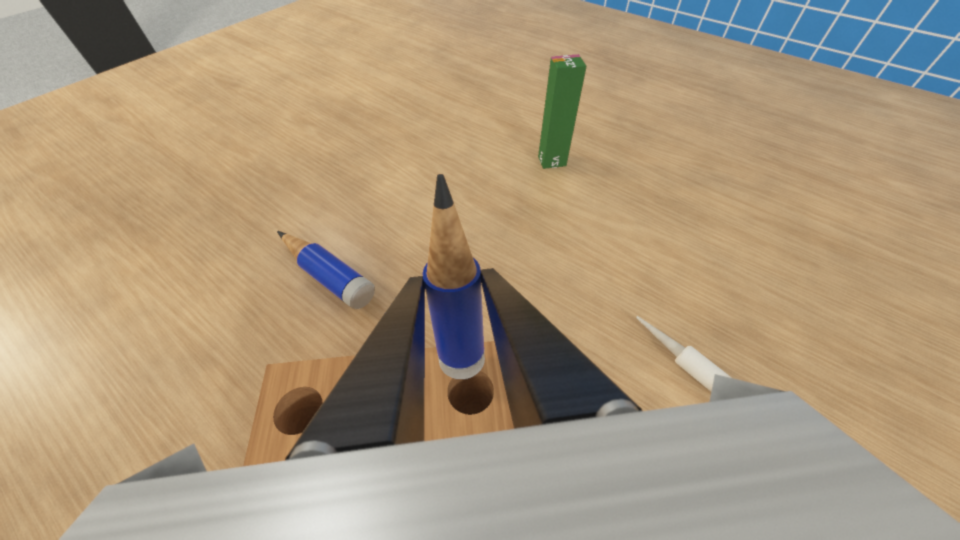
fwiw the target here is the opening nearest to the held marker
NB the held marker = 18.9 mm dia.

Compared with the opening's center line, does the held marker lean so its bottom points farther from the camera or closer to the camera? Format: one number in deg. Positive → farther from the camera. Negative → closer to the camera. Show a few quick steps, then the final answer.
If it were straight, the held marker would be seen about 25° from end-on
It's seen about 34° from end-on
Its top leans 34 - 25 = 9° farther from the camera, so its bottom points closer to the camera
Final answer: -9
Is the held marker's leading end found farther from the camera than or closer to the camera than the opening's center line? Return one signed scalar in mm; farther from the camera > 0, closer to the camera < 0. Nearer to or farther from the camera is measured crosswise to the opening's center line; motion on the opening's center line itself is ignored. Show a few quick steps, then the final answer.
Bottom at [462, 360], opening at [470, 391]
Gap along the axis ≈ 8.0 mm
Pushed straight in, it lands at [462, 368]
Its miss has a component of 23.6 px farther from the camera
Scale that way ≈ 2.27 px/mm
Offset = 23.6 / 2.27 = 10.4 mm
Final answer: 10.4
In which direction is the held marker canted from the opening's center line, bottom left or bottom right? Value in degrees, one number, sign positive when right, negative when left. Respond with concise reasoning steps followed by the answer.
Bottom at [462, 360]
50 mm back along its center line: [452, 274]
If it were straight, that would be at [455, 292]
The difference has a component of 1.5 px left
At about 3.12 px/mm, that's 1.5 / 3.12 = 0.5 mm
Its top leans asin(0.5 / 50) = 1° that way, so its bottom points right
Final answer: 1
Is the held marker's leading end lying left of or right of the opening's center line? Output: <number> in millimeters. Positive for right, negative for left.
-2.3
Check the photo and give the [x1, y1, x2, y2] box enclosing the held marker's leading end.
[441, 343, 482, 378]
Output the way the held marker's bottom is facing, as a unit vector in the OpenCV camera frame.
[0.04, 0.72, 0.69]
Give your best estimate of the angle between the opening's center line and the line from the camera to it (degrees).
20°
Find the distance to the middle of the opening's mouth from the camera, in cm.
17.3 cm
